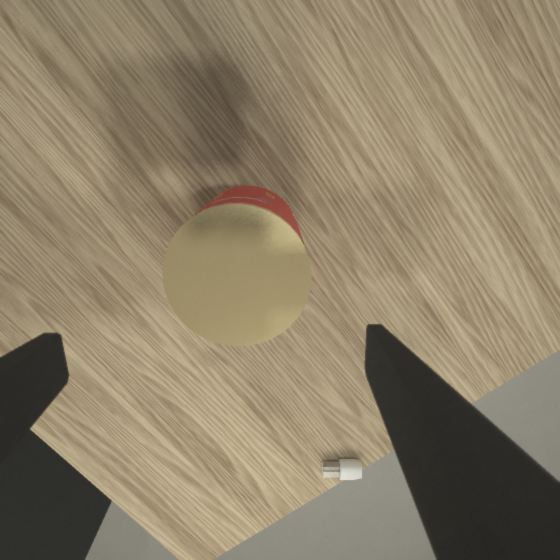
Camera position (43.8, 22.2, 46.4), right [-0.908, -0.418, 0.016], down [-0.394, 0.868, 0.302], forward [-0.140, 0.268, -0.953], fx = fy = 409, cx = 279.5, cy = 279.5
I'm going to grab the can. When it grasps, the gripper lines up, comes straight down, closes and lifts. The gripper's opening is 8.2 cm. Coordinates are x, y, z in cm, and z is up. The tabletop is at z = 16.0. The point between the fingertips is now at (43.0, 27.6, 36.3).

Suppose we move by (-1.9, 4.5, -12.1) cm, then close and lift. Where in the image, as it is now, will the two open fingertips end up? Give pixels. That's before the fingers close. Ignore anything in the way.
(175, 331) and (313, 327)

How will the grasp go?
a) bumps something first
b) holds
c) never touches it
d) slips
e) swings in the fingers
d

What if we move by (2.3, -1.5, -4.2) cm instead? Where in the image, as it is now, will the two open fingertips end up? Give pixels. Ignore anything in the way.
(69, 240) and (301, 234)
